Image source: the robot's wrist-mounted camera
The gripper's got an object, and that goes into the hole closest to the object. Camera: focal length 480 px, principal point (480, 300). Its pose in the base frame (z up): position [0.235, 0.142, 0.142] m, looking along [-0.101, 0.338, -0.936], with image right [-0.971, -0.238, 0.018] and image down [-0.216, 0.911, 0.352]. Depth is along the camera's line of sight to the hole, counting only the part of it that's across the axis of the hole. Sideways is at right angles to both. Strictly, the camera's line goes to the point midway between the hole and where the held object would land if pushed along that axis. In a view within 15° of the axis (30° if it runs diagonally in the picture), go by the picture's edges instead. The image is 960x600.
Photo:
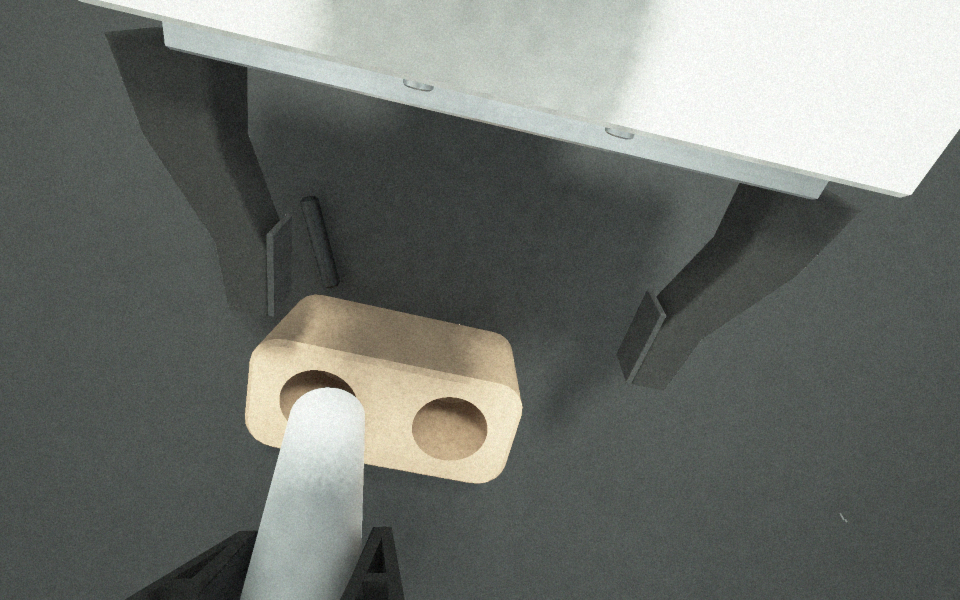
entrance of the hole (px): (318, 404)
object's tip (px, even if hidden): (328, 416)
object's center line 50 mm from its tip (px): (309, 544)
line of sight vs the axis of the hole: 37°
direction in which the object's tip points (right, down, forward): [-0.20, -0.38, 0.90]
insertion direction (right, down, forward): [-0.02, -0.35, 0.94]
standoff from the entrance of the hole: 3.3 mm
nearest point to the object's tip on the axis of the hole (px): (315, 410)
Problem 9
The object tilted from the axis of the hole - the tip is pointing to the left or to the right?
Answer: left
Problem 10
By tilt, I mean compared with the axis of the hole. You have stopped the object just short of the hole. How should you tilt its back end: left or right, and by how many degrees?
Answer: Left, 10°
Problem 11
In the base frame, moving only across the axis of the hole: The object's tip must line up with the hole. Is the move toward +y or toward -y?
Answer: -y
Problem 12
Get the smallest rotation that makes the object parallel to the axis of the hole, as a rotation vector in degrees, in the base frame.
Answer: [-1, 11, 0]
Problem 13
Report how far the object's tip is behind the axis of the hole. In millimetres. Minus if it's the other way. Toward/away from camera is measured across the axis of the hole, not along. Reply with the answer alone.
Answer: +0.6
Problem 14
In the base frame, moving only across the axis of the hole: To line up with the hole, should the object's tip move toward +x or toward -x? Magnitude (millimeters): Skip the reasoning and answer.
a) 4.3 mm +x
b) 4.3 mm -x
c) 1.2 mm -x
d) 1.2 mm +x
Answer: a
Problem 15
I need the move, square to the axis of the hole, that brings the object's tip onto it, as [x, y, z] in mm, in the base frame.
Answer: [4.3, -1.7, 0.0]
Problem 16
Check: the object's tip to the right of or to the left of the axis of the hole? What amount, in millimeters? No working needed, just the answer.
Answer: right, 4.6 mm
